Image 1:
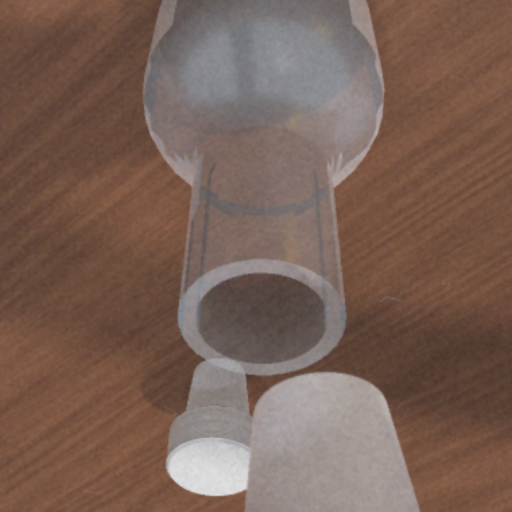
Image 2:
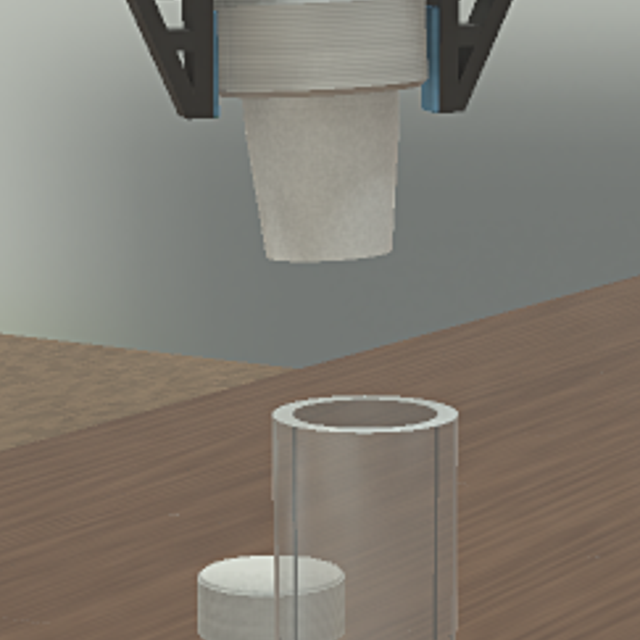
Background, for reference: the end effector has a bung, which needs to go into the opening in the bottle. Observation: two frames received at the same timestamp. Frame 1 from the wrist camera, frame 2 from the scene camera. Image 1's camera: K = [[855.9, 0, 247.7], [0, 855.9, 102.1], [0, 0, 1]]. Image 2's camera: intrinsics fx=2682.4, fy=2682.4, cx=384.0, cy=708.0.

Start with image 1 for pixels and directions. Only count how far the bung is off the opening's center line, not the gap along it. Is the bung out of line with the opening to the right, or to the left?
right
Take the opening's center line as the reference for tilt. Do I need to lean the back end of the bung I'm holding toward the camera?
Yes.
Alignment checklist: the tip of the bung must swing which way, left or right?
right
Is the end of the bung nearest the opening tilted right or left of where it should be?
left
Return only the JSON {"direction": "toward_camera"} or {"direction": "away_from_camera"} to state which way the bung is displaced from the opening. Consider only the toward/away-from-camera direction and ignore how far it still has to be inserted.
{"direction": "toward_camera"}
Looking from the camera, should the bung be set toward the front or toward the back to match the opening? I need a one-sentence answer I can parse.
It should be set toward the back.
